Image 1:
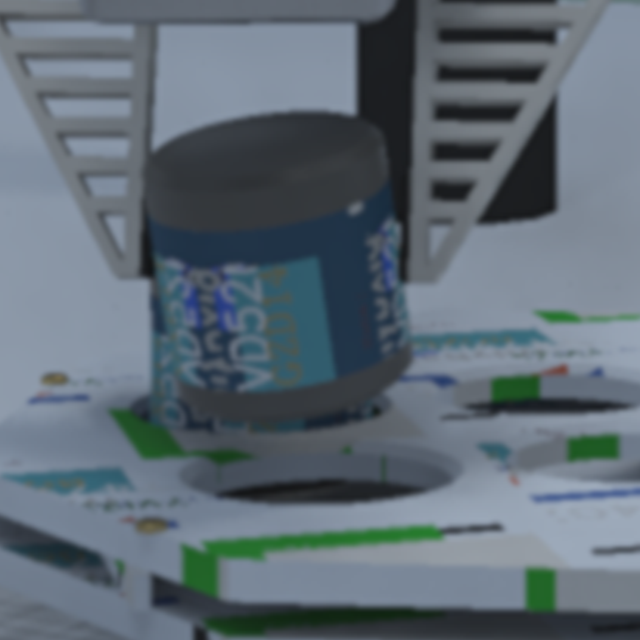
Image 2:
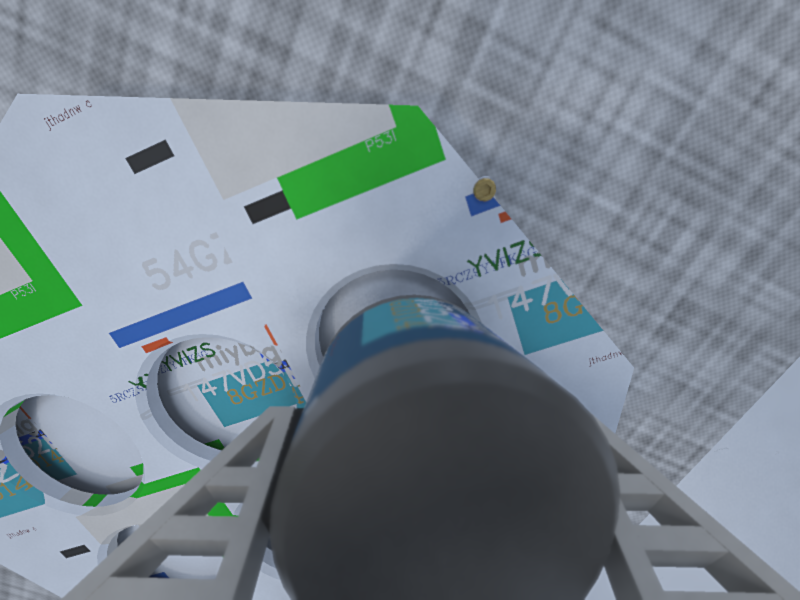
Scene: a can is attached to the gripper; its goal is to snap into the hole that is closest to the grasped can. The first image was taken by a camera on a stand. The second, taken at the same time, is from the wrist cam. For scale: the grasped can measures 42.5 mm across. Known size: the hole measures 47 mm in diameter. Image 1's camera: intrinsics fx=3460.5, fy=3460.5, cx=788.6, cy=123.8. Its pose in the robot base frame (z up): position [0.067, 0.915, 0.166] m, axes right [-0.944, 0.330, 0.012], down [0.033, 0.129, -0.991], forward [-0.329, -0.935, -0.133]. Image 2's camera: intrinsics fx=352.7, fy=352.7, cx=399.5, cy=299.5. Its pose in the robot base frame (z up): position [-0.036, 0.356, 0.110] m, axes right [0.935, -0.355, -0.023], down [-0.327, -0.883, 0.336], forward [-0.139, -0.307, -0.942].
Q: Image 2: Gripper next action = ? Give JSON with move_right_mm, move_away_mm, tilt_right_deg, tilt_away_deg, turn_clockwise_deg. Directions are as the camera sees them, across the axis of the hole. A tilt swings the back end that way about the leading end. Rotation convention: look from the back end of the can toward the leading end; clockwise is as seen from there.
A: {"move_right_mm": -4.2, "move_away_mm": 1.0, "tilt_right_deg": -6, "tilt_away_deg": 9, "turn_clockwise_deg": 0}
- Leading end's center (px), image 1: [297, 382]
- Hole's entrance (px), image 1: [322, 471]
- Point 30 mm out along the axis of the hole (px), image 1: [321, 307]
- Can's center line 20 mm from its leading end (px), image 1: [281, 277]
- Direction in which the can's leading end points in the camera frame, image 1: [0.10, 0.95, 0.29]
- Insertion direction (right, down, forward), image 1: [-0.01, 0.99, 0.13]
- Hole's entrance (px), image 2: [395, 351]
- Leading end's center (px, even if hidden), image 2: [410, 380]
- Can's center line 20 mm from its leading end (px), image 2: [423, 424]
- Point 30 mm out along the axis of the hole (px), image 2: [389, 420]
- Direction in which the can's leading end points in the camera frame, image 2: [-0.09, -0.18, 0.98]
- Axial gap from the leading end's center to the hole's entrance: 16.4 mm
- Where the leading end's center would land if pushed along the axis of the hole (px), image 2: [410, 348]
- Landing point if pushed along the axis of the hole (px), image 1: [297, 472]
